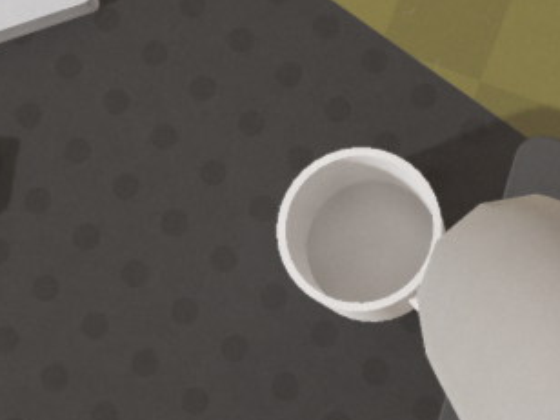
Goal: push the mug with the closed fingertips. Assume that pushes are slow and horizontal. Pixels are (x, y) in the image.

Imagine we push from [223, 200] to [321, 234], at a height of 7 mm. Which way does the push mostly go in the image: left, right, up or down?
right

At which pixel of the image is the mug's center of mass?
[376, 249]

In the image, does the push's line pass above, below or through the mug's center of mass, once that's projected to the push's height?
Through it

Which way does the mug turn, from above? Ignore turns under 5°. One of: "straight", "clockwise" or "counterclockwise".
straight
